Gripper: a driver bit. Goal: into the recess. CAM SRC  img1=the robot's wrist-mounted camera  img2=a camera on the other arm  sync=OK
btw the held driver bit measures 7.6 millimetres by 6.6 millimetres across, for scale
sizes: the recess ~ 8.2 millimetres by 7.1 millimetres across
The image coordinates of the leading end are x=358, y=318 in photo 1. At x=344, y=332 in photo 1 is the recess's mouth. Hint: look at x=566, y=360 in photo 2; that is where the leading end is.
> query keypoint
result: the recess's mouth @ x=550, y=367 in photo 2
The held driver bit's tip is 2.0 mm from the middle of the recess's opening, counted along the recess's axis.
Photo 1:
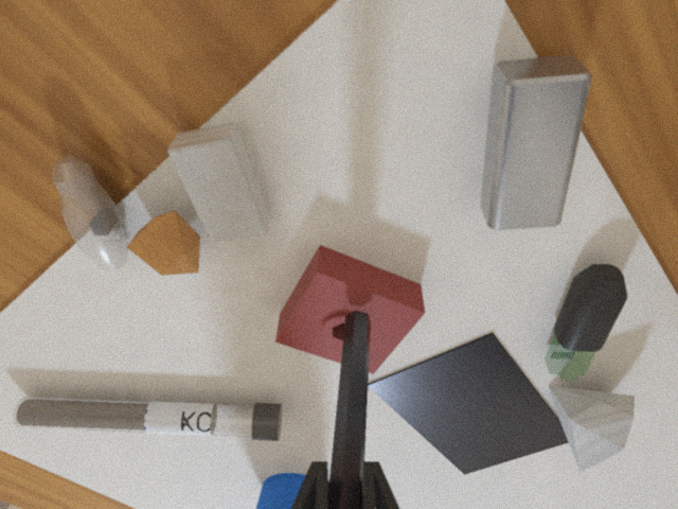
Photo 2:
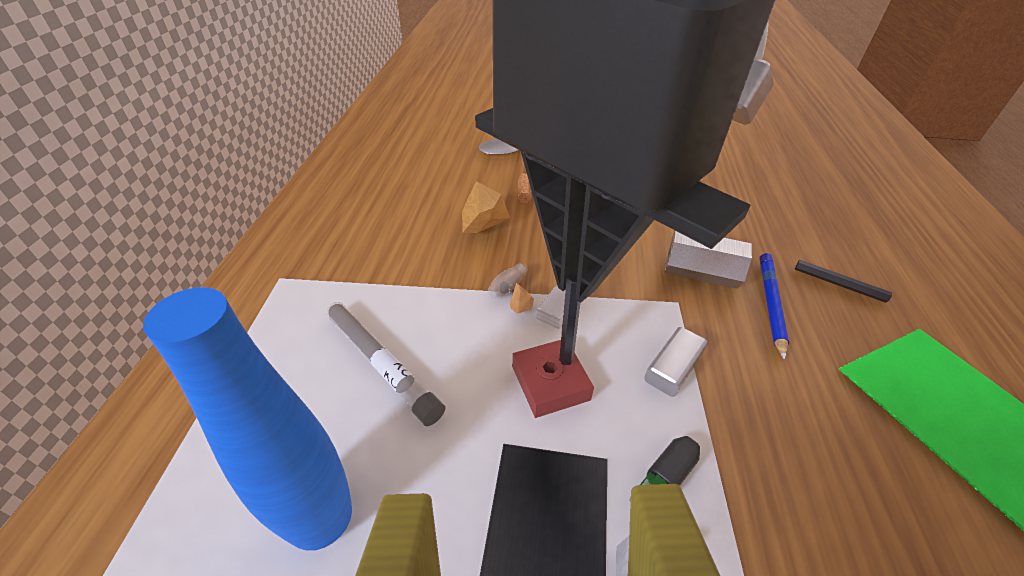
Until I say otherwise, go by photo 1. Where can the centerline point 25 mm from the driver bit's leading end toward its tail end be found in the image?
x=353, y=389
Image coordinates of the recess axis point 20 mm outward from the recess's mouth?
x=342, y=387
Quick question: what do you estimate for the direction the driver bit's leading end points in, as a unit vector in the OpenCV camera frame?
[0.07, -0.61, 0.79]
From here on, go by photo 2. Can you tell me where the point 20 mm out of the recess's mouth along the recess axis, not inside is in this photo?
x=552, y=343
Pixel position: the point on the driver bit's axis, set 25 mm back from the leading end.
x=569, y=327
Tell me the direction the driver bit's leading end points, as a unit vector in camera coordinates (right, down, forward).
[0.00, 0.75, 0.66]
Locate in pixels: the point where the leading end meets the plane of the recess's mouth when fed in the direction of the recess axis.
x=565, y=363
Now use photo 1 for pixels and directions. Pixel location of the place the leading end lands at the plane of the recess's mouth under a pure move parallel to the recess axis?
x=358, y=313
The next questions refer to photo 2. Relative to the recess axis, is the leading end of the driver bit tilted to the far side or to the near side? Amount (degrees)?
3° to the near side
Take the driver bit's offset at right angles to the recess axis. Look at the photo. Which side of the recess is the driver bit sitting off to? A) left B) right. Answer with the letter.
B
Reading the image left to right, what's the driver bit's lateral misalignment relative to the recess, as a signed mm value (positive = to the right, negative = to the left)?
+7.9 mm
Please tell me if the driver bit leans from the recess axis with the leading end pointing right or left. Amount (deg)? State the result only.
2° right
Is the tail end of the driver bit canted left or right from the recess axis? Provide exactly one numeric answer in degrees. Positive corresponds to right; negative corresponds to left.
-2
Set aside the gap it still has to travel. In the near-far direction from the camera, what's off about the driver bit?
It's too far from the camera.
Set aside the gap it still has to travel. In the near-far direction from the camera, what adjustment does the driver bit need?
Move it nearer the camera.
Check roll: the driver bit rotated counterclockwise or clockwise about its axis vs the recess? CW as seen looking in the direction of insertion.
counterclockwise
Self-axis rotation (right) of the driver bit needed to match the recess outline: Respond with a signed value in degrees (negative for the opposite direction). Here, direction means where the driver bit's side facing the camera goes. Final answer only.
-9
